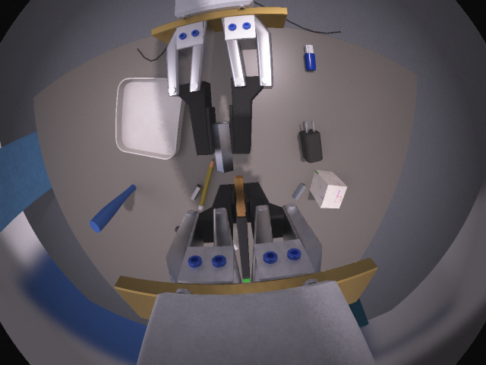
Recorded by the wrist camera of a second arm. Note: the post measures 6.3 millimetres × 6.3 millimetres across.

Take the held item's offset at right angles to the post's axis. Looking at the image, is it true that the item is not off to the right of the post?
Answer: Yes
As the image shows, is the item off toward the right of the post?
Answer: No
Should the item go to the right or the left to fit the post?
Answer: It should go to the right.
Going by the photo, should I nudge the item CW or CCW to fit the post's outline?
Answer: Nudge it 13° CCW.
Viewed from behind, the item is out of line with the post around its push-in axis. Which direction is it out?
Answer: Clockwise
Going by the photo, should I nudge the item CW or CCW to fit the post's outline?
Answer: Nudge it 13° CCW.
